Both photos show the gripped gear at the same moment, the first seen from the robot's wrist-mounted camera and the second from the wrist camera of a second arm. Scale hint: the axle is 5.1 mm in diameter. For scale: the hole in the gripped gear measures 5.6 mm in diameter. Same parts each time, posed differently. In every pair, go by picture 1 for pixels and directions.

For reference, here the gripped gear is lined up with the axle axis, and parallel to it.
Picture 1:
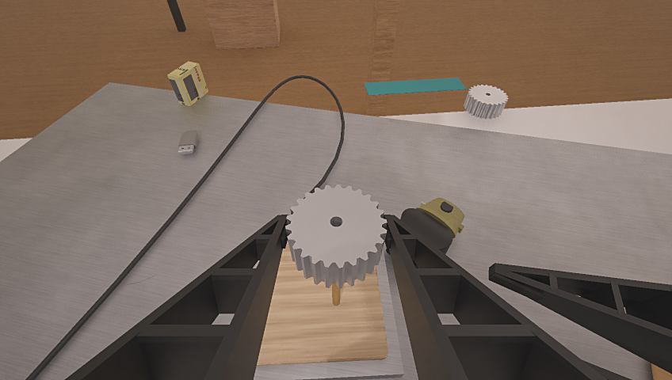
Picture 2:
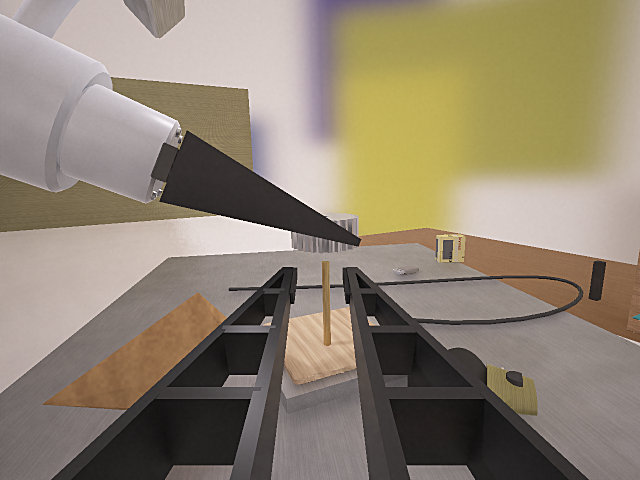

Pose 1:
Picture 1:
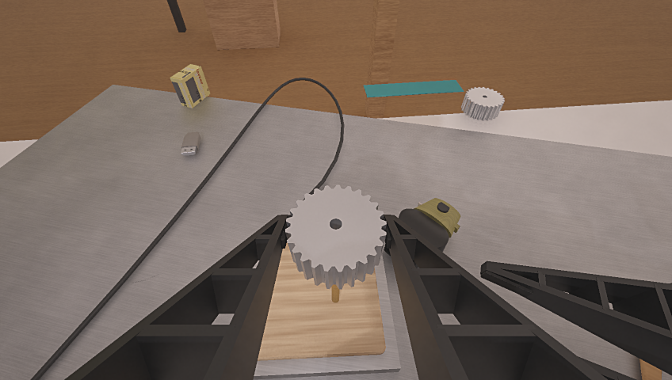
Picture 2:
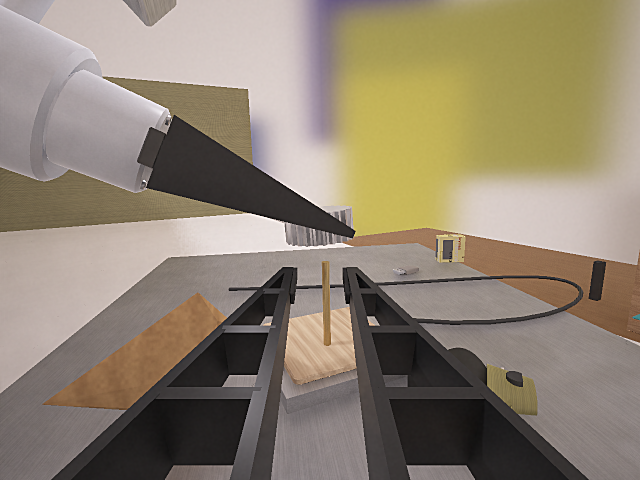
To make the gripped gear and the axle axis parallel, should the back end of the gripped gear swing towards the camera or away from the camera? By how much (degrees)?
3 degrees away
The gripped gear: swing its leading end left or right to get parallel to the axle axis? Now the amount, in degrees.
1 degree left
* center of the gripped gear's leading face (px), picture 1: (336,244)
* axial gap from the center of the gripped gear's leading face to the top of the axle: 16.1 mm

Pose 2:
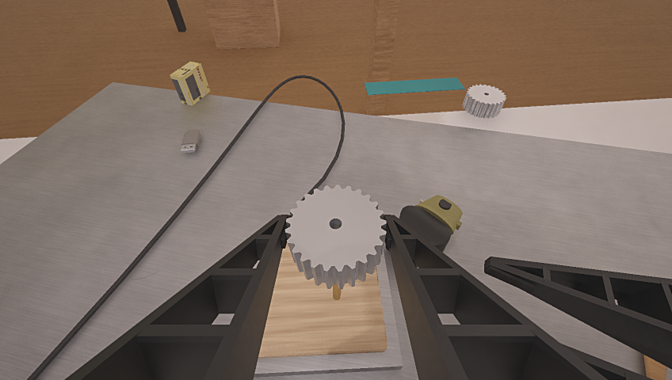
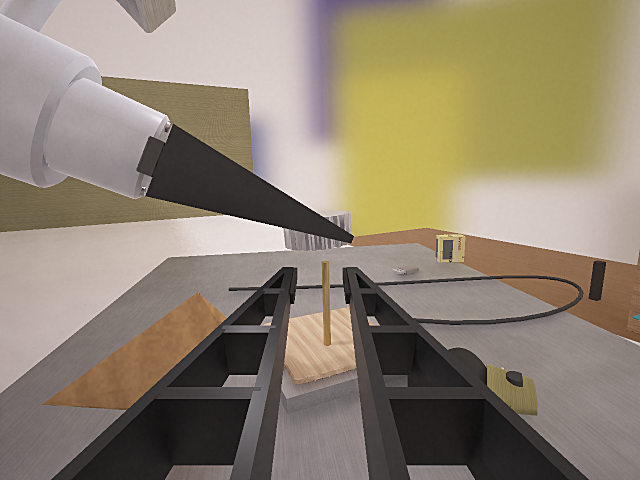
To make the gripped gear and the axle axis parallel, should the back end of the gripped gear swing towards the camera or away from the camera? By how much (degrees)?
3 degrees away
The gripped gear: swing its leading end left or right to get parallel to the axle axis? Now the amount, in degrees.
2 degrees left
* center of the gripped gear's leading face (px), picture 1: (337,244)
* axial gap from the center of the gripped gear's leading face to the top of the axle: 13.1 mm
